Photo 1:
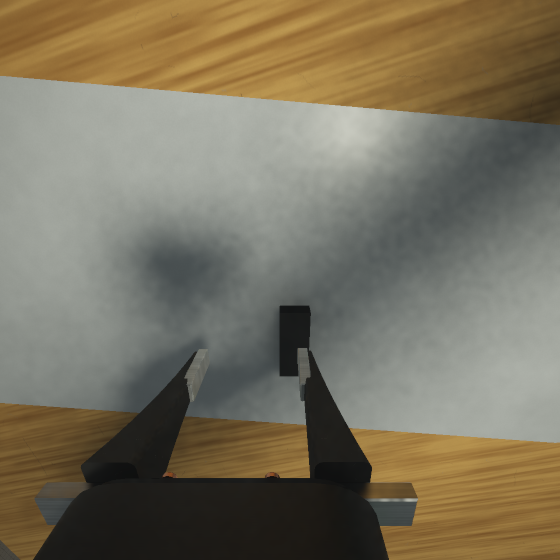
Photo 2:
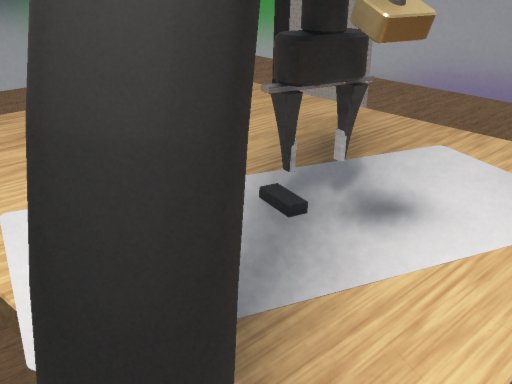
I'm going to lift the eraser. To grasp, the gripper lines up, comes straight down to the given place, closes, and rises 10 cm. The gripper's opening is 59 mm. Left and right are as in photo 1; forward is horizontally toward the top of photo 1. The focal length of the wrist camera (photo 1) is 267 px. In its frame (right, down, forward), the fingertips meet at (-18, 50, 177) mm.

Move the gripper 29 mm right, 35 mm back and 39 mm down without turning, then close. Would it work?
Yes.
